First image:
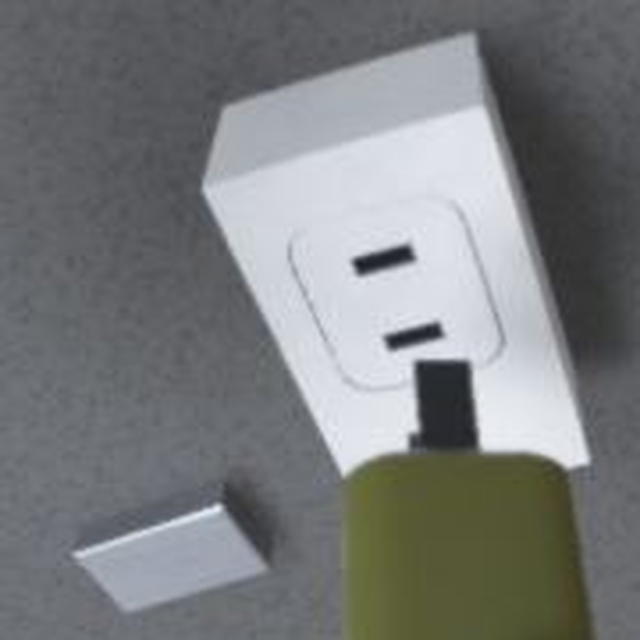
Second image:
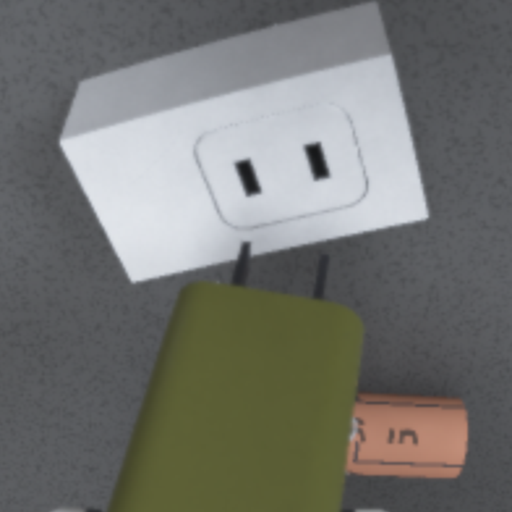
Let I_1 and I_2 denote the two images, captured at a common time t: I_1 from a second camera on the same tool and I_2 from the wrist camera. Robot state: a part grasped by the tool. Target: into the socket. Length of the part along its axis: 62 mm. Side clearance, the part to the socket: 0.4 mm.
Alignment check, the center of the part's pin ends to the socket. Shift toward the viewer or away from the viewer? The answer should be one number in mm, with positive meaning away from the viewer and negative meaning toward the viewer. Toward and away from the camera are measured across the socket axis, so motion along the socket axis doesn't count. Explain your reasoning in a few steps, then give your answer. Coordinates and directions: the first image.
The first image: leading end at (437, 398), socket at (399, 299)
The second image: leading end at (284, 260), socket at (282, 169)
Let g be the gap along the axis, d the offset away from the first image's camera, and s the offset to the right in the first image
s ≈ 4.3 mm
In the first image it looks 11.3 mm out along the axis: 0.58 g + 0.81 d - 0.02 s = 11.3
In the second image it looks 0.0 mm across the axis (right is positive): -1.0 d - 0.03 s = 0.0
Solving: g = 19.8 mm, d = -0.1 mm
Answer: 0.1

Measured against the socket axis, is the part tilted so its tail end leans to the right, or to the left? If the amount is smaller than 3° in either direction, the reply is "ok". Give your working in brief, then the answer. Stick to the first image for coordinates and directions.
Leading end at (437, 398)
30 mm back along its center line: (458, 626)
If it were straight, that would be at (445, 599)
The difference has a component of 13.4 px to the right
At about 10.14 px/mm, that's 13.4 / 10.14 = 1.3 mm
Its tail end leans asin(1.3 / 30) = 2° that way, so its leading end points to the left
Answer: ok

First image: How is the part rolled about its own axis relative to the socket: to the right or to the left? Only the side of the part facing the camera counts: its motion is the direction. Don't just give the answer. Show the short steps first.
Across its leading end, its midline runs from (409, 398) to (464, 398)
Matched to the socket, that would run from (410, 404) to (463, 391)
So it's rolled about 20° to the right
Answer: Right

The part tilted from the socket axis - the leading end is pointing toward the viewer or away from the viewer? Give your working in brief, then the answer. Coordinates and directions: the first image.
Leading end at (437, 398)
30 mm back along its center line: (458, 626)
If it were straight, that would be at (445, 599)
The difference has a component of 29.8 px away from the viewer
At about 6.38 px/mm, that's 29.8 / 6.38 = 4.7 mm
Its tail end leans asin(4.7 / 30) = 9° that way, so its leading end points toward the viewer
Answer: Toward
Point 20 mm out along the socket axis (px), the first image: (399, 401)
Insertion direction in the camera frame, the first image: [-0.02, -0.75, 0.66]
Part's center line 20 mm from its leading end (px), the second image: (264, 352)
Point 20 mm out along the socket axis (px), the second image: (284, 240)
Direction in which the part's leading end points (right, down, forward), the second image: [0.22, -0.74, 0.64]
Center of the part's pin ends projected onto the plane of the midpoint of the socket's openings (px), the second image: (283, 189)
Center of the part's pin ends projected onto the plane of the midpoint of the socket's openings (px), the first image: (432, 297)
